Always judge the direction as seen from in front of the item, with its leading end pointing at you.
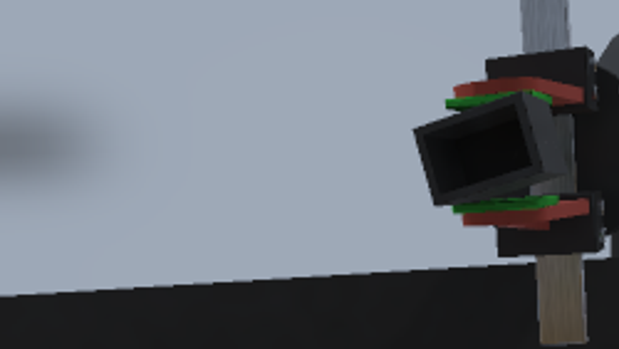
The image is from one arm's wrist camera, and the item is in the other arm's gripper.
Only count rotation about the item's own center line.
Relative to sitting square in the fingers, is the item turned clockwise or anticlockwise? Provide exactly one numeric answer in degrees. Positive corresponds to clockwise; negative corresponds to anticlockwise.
-13
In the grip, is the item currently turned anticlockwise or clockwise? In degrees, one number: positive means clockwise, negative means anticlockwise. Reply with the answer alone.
-13
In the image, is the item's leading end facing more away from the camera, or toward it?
toward
